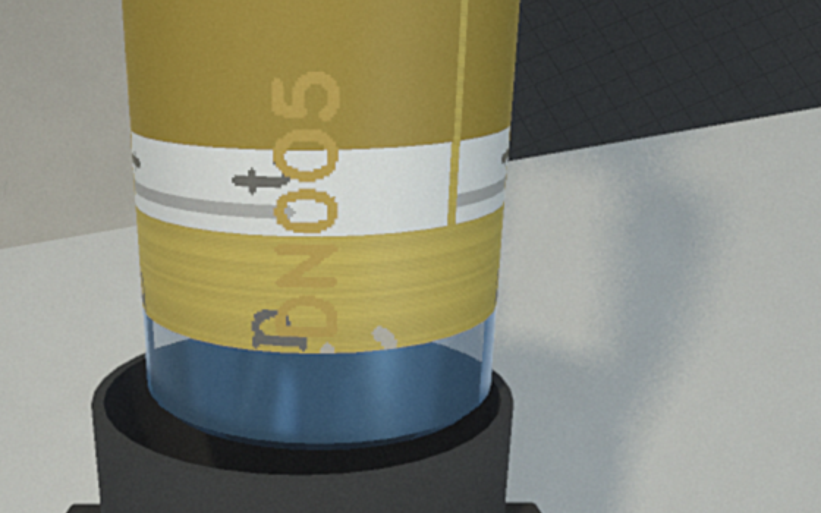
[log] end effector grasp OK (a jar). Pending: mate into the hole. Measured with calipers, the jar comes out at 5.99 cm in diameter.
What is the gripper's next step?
It's lined up and straight, so push it straight in.
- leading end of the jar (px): (317, 384)
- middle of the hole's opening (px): (301, 389)
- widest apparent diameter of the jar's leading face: 317 px
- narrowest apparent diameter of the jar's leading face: 114 px
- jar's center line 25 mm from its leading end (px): (318, 245)
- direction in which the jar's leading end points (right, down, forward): [0.02, 0.92, 0.40]
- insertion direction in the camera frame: [0.02, 0.92, 0.40]
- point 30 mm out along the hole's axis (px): (300, 220)
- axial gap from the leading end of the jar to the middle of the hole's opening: 0.000 m
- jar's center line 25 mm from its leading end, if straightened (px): (318, 245)
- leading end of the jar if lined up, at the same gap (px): (301, 386)
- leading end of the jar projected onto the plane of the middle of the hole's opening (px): (317, 386)
